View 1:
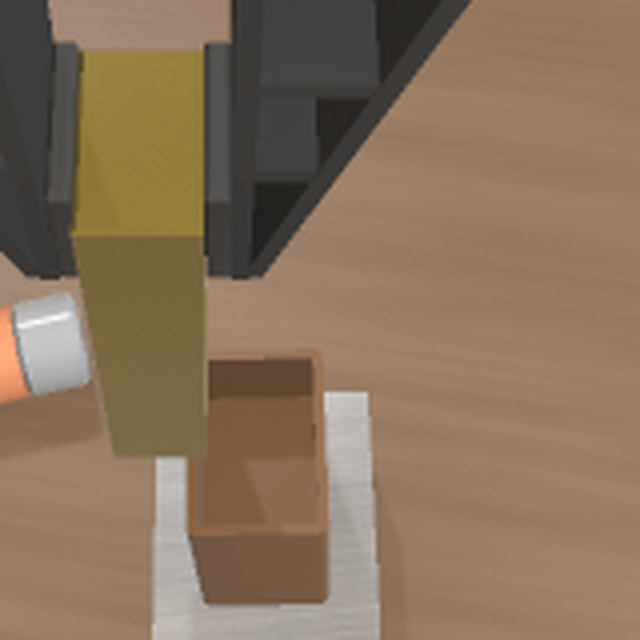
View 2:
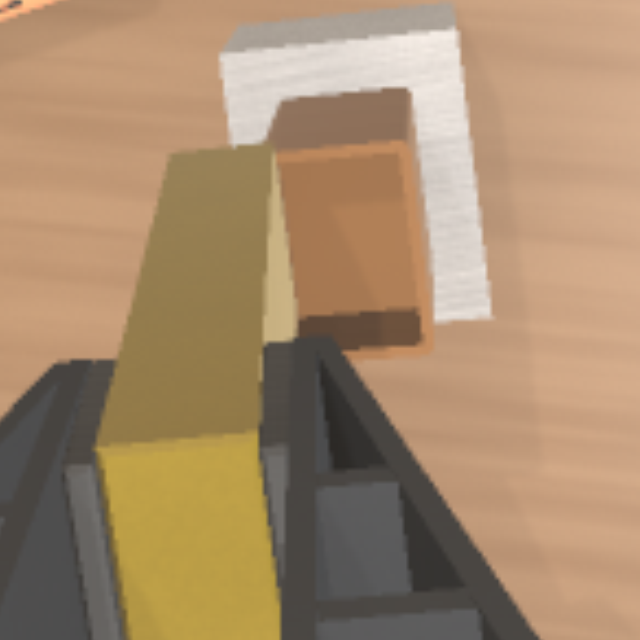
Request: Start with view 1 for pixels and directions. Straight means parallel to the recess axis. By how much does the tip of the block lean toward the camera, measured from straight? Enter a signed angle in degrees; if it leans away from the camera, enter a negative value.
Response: -5°
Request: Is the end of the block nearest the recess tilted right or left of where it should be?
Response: left
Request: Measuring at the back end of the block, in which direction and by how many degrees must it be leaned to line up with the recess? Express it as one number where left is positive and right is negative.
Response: +3°
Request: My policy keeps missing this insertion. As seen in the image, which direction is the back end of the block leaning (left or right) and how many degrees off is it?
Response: Right, 3 degrees
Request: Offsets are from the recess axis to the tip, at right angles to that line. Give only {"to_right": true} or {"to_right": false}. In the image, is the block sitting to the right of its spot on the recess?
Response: {"to_right": false}
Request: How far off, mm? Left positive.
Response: 11.5 mm
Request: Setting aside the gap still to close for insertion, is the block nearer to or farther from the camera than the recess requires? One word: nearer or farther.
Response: farther
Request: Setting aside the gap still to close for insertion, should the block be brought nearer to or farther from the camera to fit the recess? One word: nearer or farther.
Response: nearer
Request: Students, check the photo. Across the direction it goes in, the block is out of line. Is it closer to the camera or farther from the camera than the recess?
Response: Farther
